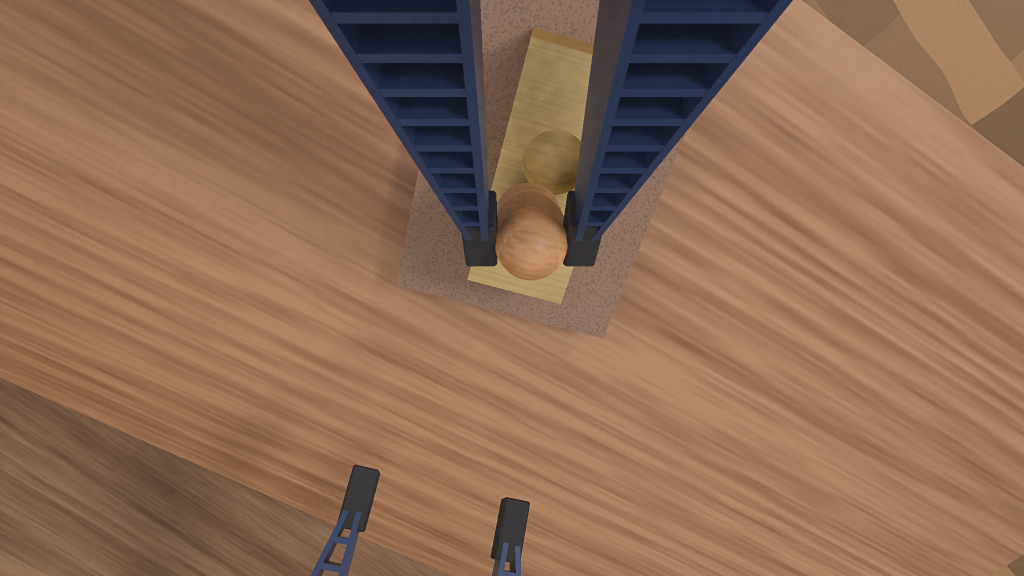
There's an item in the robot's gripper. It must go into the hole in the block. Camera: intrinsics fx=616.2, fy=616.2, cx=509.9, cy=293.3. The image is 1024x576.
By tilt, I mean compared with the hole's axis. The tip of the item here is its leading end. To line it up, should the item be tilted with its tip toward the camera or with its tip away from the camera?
Tilt it 10° with its tip toward the camera.
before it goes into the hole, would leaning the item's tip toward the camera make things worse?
no
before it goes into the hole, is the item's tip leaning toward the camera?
no
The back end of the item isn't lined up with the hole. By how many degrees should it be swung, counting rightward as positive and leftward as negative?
-3°
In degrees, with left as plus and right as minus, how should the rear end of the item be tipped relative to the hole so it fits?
+3°
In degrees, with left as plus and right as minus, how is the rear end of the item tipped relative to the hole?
-3°
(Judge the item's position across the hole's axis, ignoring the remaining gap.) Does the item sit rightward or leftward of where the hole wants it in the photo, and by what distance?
Leftward, 8.1 mm
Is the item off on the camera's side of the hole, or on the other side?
the other side
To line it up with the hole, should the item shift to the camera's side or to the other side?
the camera's side
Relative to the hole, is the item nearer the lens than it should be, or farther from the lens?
Farther
